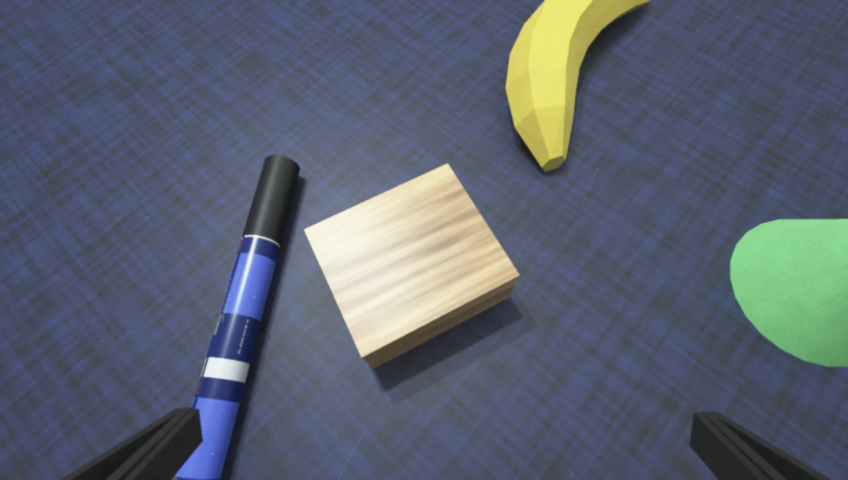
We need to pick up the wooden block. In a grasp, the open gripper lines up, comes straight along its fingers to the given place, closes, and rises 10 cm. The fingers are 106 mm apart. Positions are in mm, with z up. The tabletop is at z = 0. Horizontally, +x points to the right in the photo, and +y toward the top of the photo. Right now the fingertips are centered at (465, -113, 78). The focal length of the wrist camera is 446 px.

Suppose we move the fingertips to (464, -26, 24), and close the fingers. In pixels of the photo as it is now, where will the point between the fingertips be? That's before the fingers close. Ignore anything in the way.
(434, 196)

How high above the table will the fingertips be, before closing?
24 mm

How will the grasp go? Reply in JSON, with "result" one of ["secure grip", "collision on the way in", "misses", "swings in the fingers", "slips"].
{"result": "slips"}

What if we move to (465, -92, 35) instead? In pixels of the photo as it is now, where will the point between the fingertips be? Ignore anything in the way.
(440, 359)

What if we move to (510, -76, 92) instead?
(642, 239)

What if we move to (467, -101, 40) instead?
(447, 384)

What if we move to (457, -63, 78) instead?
(409, 218)
